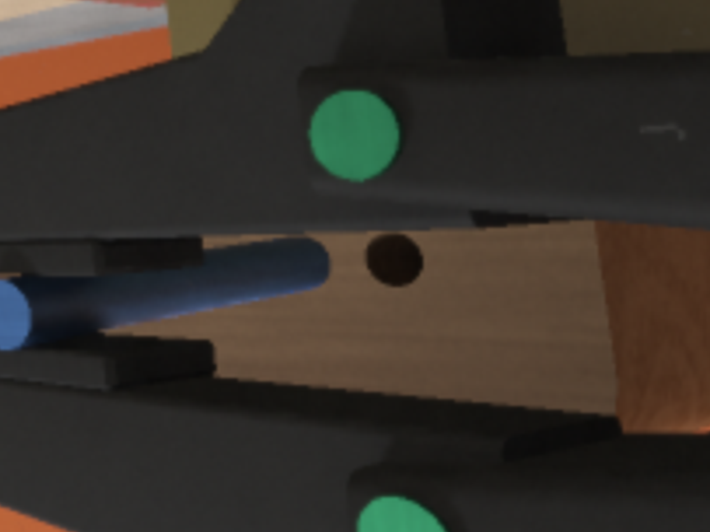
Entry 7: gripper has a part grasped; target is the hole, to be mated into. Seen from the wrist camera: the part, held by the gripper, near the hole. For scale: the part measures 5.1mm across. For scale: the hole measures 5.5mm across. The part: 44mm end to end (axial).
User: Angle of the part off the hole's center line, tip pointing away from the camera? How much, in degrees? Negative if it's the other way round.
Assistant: +4
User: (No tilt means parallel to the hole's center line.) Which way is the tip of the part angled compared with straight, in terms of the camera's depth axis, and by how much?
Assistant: Away from the camera, 4°
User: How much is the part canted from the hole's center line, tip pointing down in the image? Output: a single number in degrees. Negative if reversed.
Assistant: -2
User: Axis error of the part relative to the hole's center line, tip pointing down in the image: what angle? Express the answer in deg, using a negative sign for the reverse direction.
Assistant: -2
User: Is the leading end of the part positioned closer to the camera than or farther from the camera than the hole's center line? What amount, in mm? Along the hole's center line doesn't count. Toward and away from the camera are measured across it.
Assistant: Closer, 0.3 mm
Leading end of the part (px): (302, 262)
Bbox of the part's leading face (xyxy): [274, 235, 331, 289]
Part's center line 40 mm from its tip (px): (32, 309)
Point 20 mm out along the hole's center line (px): (275, 272)
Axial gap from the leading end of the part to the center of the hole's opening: 16.1 mm
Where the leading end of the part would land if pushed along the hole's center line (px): (395, 252)
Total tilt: 5°
